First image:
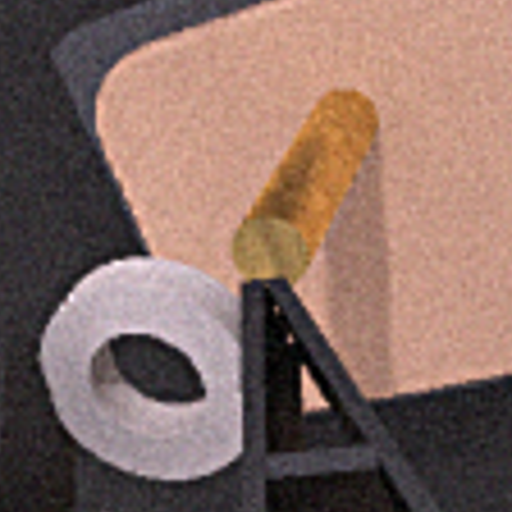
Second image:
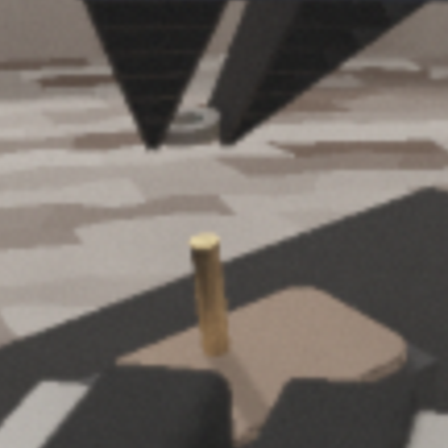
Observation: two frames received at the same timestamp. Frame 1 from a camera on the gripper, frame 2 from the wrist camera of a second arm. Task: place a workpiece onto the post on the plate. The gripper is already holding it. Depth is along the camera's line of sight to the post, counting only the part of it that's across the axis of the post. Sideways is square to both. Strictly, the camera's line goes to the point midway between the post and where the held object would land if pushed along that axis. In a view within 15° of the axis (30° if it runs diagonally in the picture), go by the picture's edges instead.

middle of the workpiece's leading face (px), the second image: [187, 135]
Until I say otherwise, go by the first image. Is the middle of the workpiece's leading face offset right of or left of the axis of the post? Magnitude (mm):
left, 3.4 mm
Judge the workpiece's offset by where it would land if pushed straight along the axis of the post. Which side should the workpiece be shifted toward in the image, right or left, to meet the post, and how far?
Right, 3.4 mm
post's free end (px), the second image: [204, 240]
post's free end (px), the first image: [269, 253]
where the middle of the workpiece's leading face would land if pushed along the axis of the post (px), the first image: [261, 200]
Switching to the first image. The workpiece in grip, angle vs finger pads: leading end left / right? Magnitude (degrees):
right, 9.9 degrees
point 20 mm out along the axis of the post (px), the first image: [210, 358]
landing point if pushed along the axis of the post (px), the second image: [197, 232]
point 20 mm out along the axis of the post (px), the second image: [197, 173]
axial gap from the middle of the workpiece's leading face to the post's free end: 29.1 mm
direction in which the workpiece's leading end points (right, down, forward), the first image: [0.32, -0.54, 0.78]
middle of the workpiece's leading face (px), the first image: [165, 355]
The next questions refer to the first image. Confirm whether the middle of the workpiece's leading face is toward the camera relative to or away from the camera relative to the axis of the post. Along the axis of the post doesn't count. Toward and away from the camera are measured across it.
toward
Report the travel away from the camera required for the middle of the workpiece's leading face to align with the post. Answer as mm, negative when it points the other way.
4.7
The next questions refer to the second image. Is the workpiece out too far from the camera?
Yes
